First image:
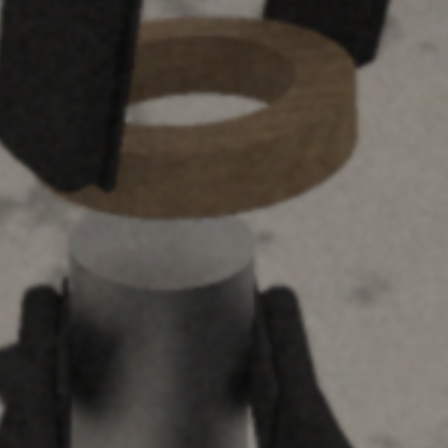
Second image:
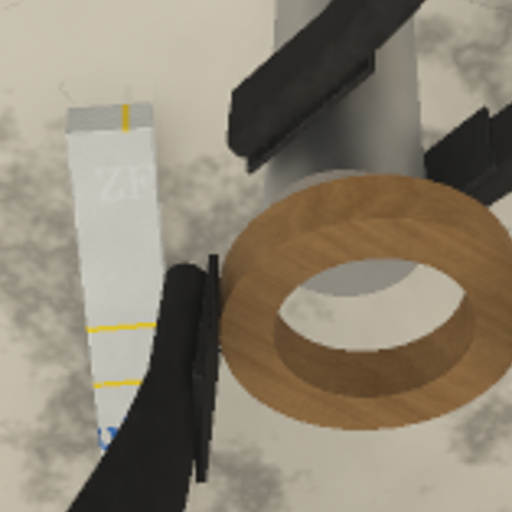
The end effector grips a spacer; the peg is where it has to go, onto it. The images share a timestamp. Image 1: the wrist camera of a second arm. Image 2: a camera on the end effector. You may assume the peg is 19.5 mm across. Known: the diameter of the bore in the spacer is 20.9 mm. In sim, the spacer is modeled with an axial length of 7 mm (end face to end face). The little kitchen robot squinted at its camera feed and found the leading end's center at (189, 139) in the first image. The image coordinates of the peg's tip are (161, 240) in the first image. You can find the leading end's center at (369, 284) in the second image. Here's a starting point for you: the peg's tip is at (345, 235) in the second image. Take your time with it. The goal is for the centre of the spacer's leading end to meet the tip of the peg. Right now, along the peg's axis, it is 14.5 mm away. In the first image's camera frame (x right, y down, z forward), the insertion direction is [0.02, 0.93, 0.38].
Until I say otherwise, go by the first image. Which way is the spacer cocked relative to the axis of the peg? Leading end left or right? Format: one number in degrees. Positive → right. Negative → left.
5
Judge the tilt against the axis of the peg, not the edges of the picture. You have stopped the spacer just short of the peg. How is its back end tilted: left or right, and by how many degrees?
Left, 5°
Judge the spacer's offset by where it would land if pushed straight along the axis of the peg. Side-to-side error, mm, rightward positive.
2.6 mm
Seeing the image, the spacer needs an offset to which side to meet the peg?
The left
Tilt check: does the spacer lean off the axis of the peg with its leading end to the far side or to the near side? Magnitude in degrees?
1° to the far side
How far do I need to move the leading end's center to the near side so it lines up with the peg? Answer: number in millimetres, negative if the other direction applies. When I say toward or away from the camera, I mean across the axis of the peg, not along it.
-5.8
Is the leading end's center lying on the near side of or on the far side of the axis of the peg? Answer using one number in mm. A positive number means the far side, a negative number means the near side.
-5.8
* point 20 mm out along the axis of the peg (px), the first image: (164, 63)
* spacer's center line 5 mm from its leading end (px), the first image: (185, 92)
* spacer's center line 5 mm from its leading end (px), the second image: (373, 319)
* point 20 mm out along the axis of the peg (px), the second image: (345, 361)
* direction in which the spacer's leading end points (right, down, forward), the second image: [-0.04, -0.62, 0.79]
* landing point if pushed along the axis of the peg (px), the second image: (367, 196)
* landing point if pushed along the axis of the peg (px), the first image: (186, 269)
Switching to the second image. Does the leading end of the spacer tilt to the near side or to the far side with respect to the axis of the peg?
near side
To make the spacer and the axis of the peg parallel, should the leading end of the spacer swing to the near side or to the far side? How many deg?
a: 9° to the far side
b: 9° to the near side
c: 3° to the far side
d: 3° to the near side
c
